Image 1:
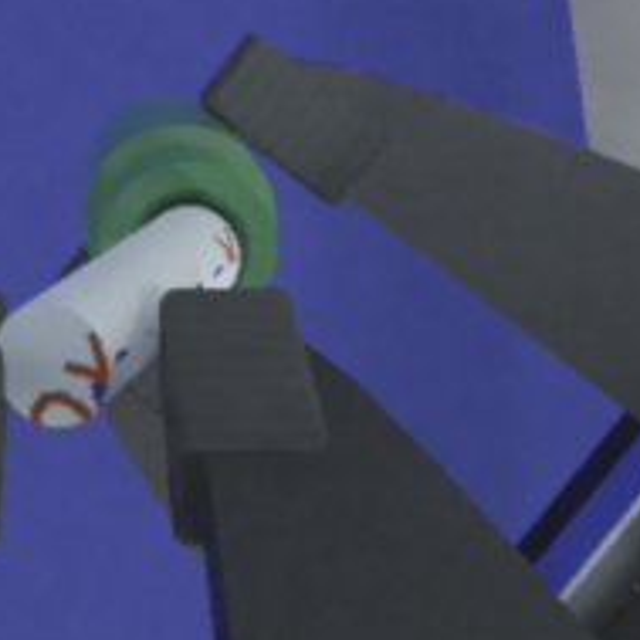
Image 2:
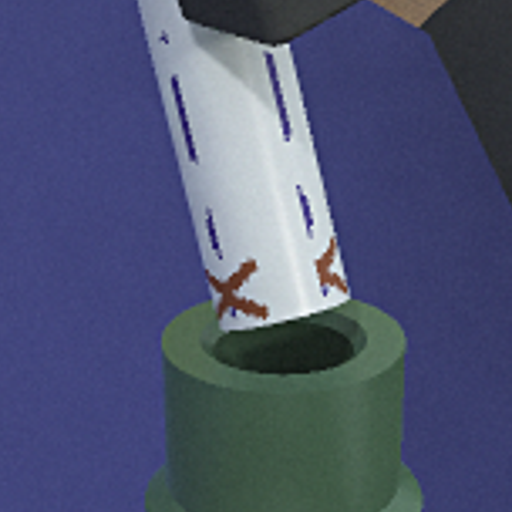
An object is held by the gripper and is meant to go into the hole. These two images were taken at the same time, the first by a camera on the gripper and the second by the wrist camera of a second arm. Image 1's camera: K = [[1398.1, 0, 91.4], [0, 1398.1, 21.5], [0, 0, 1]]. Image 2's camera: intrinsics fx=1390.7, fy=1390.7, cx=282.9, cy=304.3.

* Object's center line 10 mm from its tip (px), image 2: [246, 158]
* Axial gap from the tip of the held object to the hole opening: 1.7 mm
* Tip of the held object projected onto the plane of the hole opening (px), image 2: [284, 338]
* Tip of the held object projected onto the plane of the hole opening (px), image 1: [190, 249]
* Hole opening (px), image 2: [283, 337]
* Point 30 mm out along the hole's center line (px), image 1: [223, 358]
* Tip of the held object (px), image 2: [285, 313]
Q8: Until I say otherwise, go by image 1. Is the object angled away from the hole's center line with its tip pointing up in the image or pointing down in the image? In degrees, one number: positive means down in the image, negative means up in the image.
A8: -0.6
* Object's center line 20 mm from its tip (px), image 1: [109, 319]
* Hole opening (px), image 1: [188, 249]
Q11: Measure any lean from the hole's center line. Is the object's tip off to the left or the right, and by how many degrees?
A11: The right, 22.3°
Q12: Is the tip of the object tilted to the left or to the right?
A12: The tip is tilted to the right.
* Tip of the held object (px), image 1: [192, 254]
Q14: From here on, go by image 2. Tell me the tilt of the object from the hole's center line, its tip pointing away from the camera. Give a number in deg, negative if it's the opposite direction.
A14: -17.7
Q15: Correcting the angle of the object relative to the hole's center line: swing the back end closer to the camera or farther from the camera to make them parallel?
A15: Closer
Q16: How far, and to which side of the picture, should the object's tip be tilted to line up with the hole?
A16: 13.8° to the left
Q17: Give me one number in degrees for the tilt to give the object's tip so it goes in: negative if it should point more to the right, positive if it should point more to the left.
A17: +13.8°
